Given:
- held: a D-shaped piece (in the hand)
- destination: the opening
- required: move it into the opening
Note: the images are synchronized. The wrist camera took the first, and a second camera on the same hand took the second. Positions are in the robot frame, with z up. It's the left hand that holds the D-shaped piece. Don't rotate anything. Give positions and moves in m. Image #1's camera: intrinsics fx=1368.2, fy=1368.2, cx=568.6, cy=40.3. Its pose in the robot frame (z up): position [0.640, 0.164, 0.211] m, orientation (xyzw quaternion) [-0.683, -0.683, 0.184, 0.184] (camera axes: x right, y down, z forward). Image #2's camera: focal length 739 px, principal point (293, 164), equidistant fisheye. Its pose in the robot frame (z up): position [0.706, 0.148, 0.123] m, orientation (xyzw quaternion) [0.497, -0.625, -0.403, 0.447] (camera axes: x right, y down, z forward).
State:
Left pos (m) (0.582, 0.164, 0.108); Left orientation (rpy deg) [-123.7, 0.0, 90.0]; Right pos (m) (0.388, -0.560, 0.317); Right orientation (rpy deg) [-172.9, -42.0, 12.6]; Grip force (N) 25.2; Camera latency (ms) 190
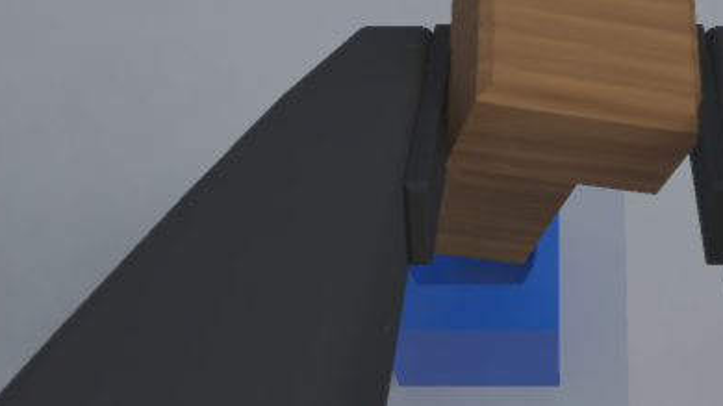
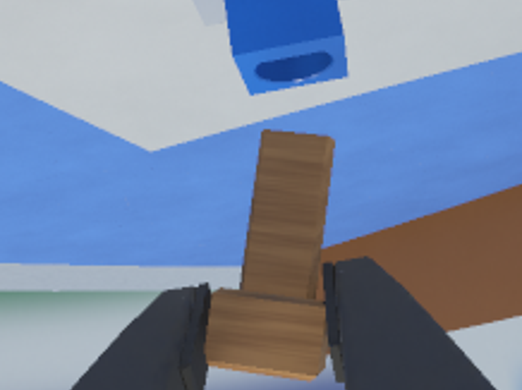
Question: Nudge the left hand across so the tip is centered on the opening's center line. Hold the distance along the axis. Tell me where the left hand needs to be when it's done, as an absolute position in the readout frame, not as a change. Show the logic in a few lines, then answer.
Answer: Now at (0.582, 0.164, 0.108)
Move by (-0.003, -0.001, 0.000)
x: 0.582 - 0.003 = 0.579
y: 0.164 - 0.001 = 0.163
z: 0.108 + 0.000 = 0.108
Final answer: (0.579, 0.163, 0.108)
